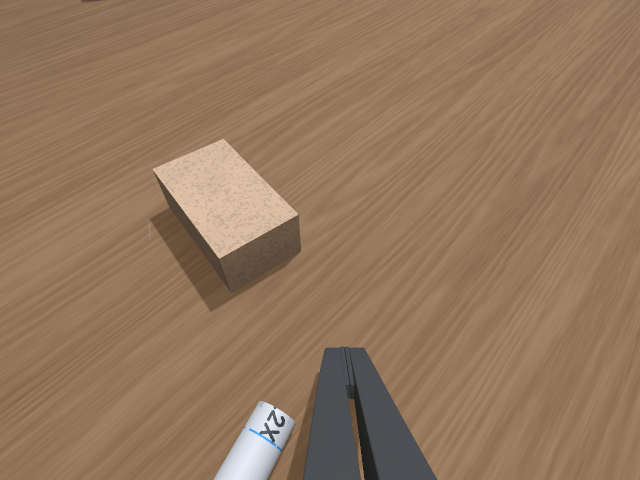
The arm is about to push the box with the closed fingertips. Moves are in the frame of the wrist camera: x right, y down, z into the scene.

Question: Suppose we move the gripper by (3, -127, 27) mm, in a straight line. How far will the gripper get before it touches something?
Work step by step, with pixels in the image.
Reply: Path of the gripper's tip: (344, 352) to (347, 69)
Height above the table: 11 mm to 69 mm
Nothing is in the way.
Answer: All the way
